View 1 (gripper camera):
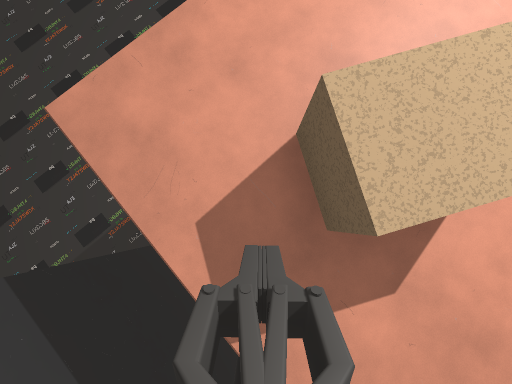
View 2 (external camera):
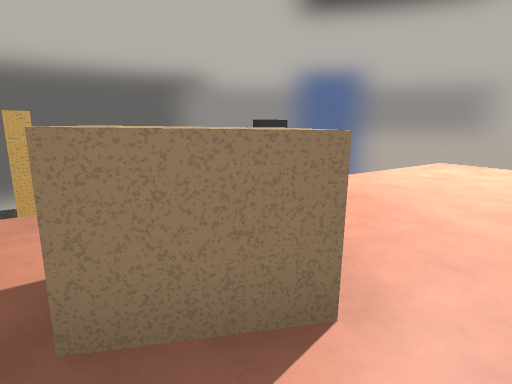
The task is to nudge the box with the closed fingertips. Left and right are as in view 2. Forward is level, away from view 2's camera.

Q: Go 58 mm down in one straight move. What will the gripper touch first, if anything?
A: Nothing
